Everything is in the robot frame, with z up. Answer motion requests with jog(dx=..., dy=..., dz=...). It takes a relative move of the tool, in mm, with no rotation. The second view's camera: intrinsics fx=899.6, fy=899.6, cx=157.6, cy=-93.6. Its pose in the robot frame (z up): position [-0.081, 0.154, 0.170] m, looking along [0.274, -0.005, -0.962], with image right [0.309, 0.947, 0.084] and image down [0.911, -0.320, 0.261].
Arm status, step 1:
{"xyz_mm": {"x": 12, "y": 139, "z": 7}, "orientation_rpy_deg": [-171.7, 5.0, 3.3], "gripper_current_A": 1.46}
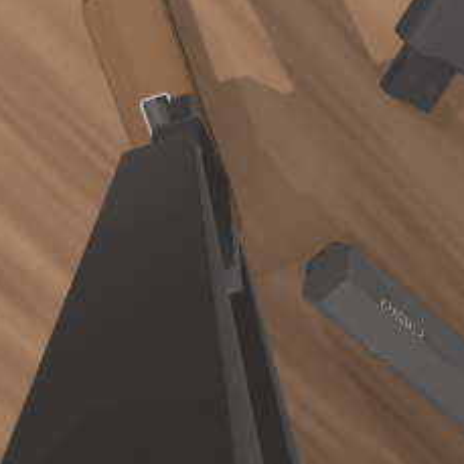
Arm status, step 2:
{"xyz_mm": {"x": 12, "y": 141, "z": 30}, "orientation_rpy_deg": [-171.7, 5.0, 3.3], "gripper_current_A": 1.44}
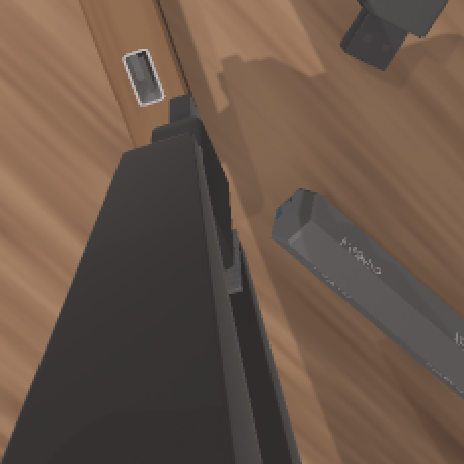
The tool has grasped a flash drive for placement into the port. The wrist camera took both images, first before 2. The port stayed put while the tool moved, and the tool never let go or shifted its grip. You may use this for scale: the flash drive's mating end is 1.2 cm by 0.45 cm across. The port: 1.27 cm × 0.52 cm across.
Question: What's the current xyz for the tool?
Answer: {"x": 12, "y": 141, "z": 30}
